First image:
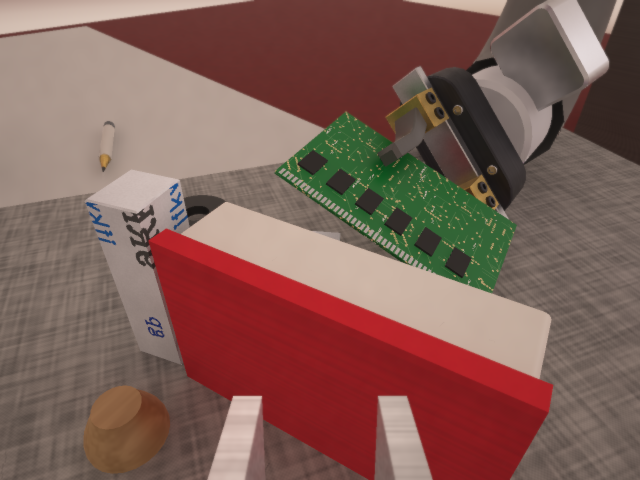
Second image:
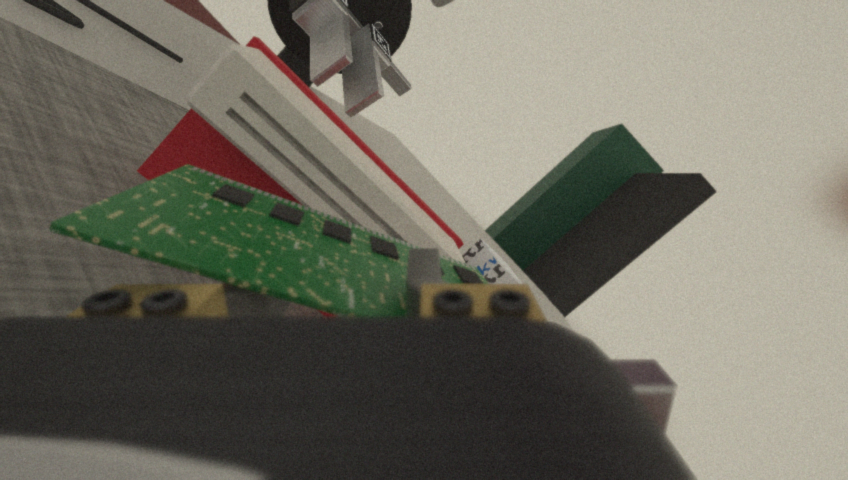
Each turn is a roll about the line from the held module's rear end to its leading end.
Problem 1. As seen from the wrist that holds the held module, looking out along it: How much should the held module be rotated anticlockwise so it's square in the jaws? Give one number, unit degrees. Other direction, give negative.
24
